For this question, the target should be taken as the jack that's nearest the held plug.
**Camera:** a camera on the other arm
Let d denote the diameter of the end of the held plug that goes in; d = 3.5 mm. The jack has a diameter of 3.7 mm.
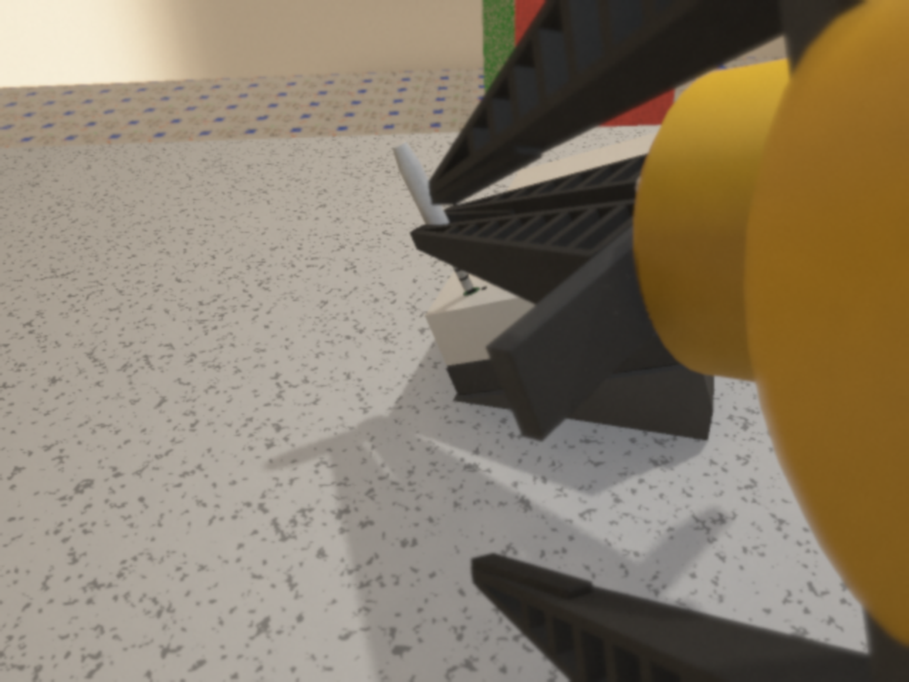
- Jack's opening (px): (471,291)
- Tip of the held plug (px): (469,288)
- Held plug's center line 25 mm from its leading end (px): (436,222)
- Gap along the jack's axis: 2 mm
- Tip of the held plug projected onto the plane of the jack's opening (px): (470,292)

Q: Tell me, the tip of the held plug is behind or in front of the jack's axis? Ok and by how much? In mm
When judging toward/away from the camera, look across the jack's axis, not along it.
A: In front, 1 mm

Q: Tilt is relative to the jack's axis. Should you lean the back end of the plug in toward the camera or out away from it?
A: away

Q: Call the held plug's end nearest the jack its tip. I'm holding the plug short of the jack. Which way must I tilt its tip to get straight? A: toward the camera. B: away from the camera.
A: A

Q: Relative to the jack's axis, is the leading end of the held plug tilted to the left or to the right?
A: Right

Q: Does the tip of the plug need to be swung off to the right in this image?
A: No.

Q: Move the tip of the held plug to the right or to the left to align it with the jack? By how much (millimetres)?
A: 0 mm
